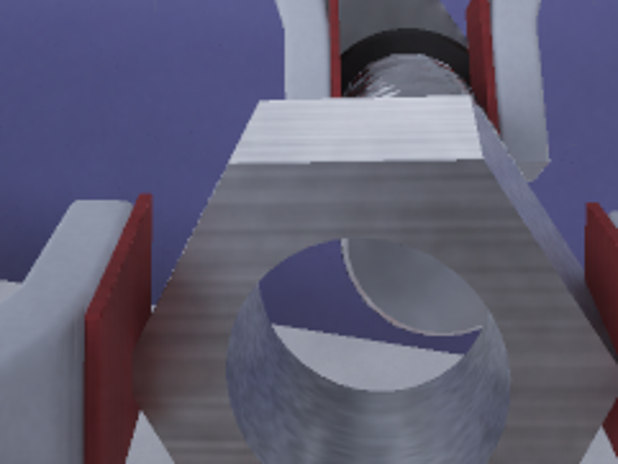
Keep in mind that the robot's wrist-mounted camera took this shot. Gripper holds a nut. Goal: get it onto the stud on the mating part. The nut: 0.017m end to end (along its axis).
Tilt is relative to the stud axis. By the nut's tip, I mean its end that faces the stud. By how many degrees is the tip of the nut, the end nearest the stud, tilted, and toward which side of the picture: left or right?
5° to the right
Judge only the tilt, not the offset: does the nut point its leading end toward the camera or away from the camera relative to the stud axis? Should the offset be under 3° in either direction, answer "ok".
ok
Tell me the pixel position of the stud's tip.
(441, 238)
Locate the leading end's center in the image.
(373, 276)
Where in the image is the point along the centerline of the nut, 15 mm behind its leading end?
(367, 363)
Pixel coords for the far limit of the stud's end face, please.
(461, 331)
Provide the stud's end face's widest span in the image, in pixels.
191 px
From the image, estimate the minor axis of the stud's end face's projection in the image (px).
187 px
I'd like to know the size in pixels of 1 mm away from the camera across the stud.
10.5
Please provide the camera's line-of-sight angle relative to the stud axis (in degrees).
22°
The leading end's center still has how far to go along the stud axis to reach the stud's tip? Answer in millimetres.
7.4 mm
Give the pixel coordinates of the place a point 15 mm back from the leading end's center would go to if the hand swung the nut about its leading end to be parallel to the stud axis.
(383, 359)
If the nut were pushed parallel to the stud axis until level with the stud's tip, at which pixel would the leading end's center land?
(369, 244)
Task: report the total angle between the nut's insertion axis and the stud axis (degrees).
5°
